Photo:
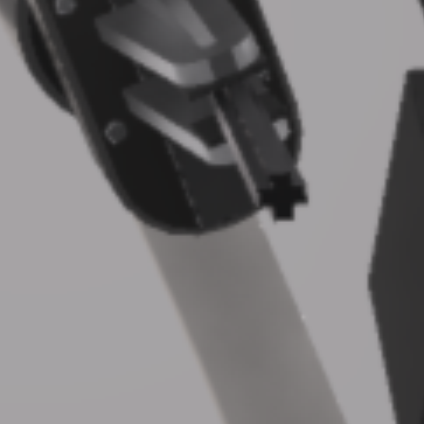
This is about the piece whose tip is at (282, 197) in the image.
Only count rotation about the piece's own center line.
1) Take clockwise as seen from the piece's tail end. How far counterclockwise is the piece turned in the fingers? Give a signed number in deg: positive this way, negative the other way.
16
